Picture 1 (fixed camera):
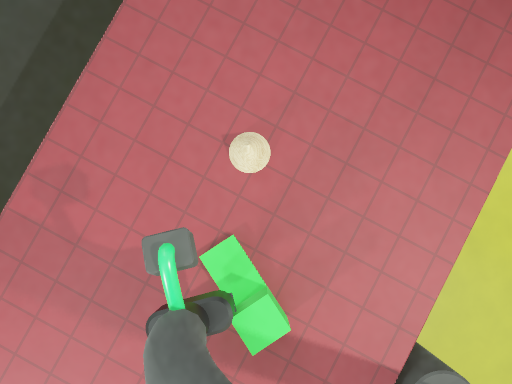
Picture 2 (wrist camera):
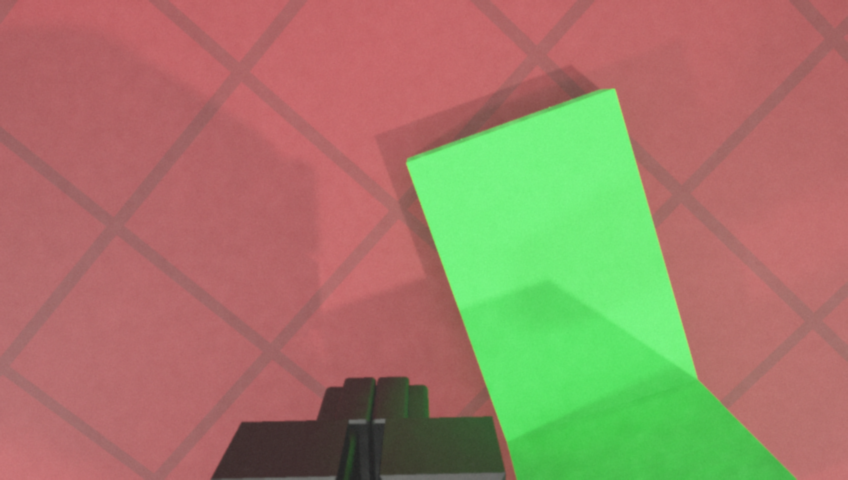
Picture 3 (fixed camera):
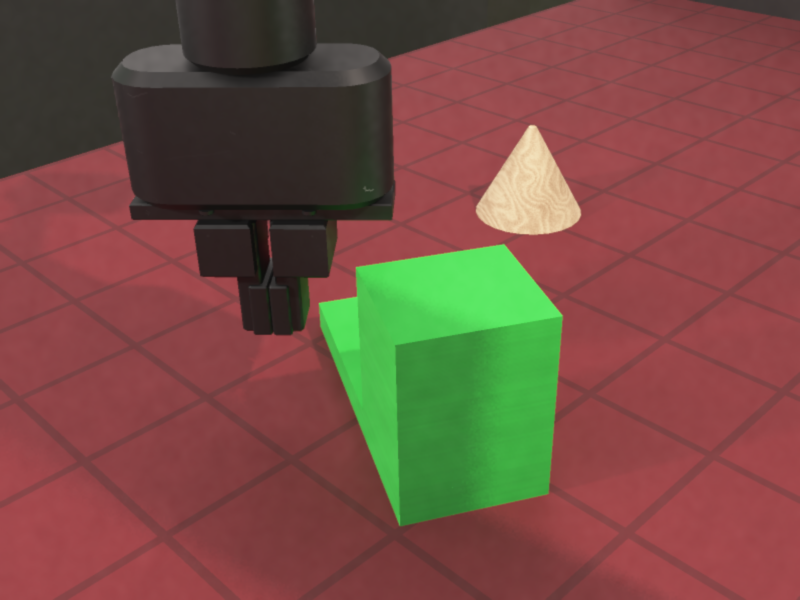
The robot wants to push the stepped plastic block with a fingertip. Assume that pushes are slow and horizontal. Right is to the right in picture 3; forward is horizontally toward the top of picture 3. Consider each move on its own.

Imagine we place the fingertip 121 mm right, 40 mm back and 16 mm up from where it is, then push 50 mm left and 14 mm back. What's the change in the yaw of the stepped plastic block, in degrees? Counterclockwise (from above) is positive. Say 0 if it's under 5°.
-24

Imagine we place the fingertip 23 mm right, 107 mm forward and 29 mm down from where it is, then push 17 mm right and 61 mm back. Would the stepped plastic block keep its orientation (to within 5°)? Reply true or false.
true

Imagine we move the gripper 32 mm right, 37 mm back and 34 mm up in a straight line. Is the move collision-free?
No.

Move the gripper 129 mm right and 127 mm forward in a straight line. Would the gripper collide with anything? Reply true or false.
false

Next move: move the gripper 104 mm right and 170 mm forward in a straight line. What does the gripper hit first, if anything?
The cone

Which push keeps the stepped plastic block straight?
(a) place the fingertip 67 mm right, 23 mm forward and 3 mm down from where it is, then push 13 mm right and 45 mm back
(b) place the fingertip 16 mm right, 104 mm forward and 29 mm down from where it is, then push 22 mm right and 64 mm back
(b)

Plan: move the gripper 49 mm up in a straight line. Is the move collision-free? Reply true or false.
true
